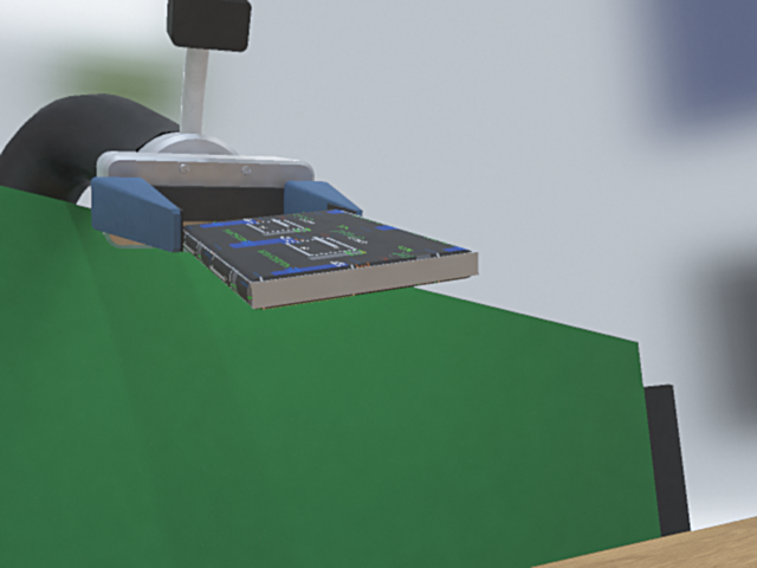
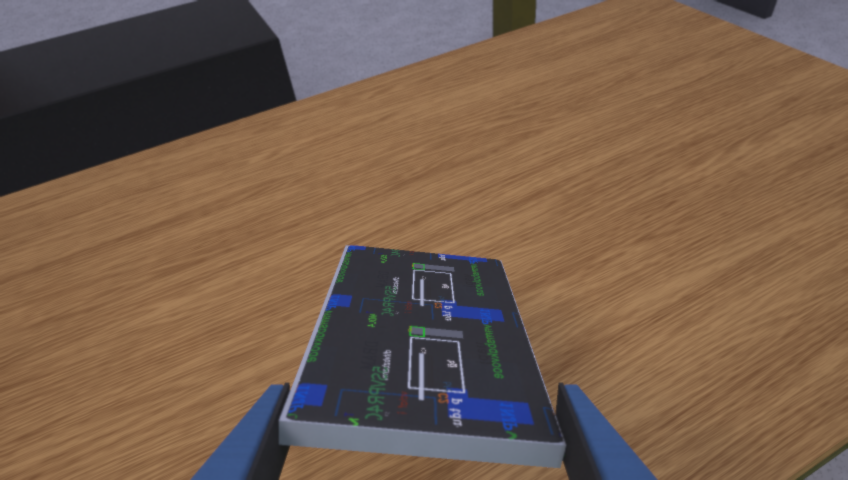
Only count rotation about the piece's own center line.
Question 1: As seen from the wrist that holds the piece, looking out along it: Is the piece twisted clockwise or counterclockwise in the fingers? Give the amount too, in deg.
6° clockwise
